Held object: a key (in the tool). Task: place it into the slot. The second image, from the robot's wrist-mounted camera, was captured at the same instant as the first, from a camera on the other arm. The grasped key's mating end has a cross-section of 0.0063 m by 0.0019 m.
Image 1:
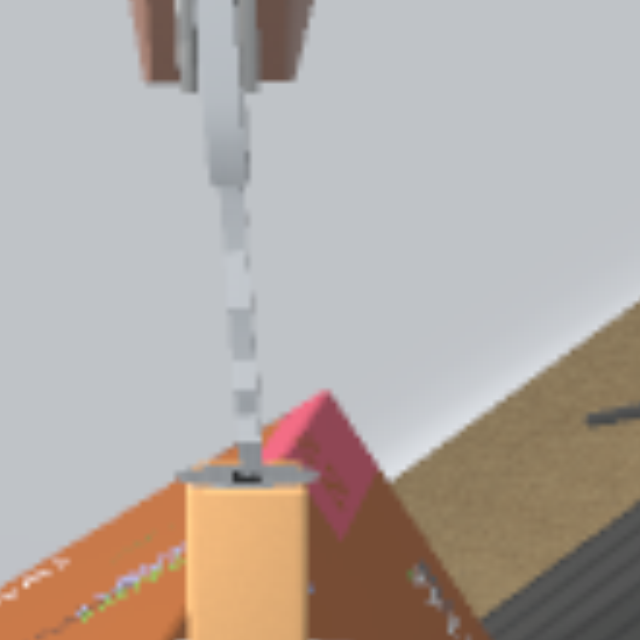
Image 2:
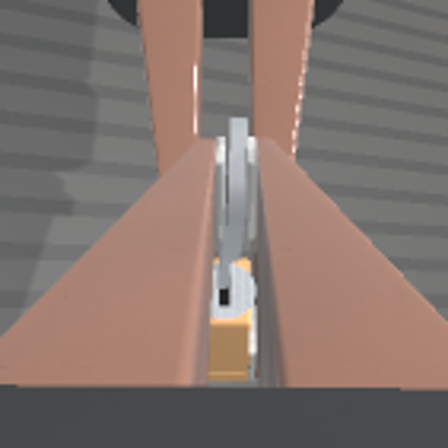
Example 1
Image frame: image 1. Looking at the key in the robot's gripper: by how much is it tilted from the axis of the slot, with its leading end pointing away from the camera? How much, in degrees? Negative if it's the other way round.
0
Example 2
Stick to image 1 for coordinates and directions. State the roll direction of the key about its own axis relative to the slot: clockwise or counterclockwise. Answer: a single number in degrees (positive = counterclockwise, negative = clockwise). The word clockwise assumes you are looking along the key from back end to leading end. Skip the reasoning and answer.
-1
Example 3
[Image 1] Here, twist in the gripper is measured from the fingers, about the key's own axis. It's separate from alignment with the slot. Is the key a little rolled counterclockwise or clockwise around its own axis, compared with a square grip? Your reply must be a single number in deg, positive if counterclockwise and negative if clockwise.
0
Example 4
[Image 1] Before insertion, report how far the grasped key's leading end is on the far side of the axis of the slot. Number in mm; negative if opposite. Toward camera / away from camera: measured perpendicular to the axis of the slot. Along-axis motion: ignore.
-1.9
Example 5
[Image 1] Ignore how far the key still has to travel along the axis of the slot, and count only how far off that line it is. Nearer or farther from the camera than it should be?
nearer
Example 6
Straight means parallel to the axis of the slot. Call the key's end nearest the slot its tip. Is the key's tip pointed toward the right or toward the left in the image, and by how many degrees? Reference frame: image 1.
Toward the right, 4°
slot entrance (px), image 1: x=246, y=476
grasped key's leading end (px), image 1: x=252, y=473
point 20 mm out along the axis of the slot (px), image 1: x=244, y=234
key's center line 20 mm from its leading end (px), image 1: x=234, y=229
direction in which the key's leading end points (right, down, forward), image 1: [0.07, 0.96, 0.26]
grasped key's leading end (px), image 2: x=222, y=281
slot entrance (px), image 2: x=224, y=290
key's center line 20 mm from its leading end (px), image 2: x=228, y=230
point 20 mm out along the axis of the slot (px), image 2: x=224, y=241
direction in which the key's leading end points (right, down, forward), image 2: [-0.08, 0.56, 0.83]
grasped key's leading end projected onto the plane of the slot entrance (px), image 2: x=222, y=282
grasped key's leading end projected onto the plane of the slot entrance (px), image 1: x=252, y=479
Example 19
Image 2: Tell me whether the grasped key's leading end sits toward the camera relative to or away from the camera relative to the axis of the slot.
away
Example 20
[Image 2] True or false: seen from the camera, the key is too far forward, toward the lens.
False
